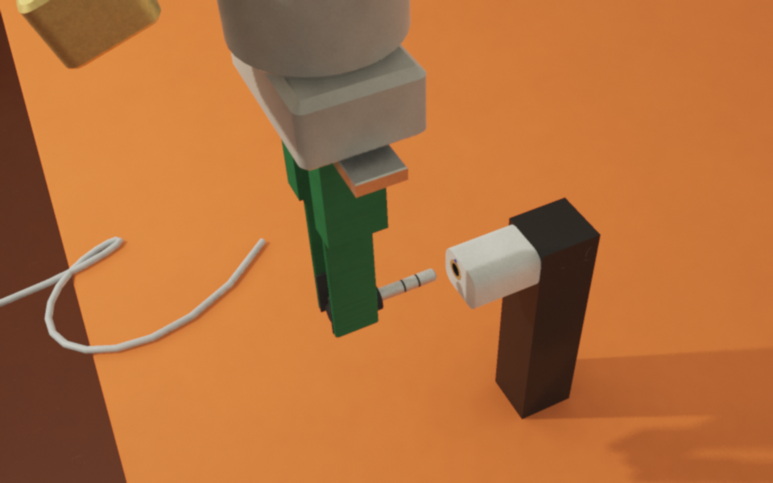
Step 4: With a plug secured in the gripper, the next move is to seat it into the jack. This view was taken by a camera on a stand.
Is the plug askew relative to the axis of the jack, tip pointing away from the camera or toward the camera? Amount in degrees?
0.0 degrees
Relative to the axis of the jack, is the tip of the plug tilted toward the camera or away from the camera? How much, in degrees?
0.0 degrees
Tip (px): (434, 274)
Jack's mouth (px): (455, 269)
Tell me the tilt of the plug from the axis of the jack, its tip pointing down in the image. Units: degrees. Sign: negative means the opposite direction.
0.0
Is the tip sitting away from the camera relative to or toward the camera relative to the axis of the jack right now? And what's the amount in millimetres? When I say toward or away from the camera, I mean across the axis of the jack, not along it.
0 mm
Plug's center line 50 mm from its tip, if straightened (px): (338, 310)
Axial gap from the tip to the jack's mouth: 11 mm
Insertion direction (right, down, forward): [0.90, -0.33, 0.28]
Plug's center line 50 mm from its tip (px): (338, 310)
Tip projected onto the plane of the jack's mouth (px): (454, 266)
